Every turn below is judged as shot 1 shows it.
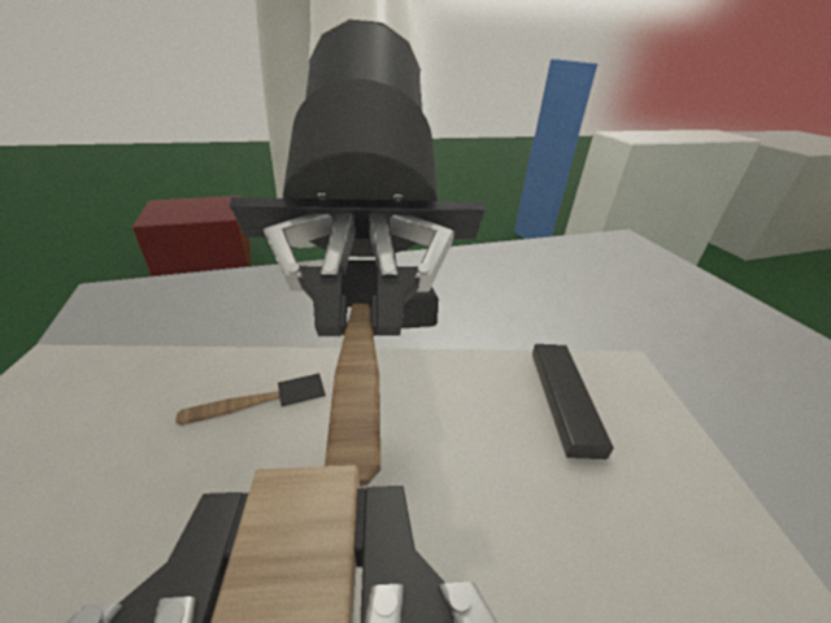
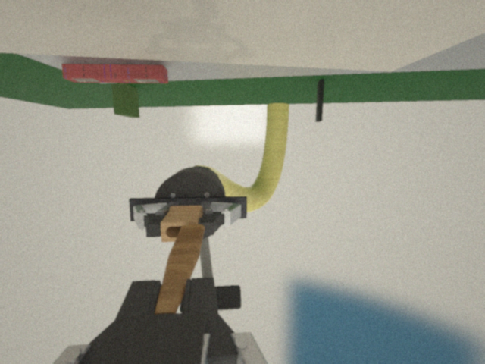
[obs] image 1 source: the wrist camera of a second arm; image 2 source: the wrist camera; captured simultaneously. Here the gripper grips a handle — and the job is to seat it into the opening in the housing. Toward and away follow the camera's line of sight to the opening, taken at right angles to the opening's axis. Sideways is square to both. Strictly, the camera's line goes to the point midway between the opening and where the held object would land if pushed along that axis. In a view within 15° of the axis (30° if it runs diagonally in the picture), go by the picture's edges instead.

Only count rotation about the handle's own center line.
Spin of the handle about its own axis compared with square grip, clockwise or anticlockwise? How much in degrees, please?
0°
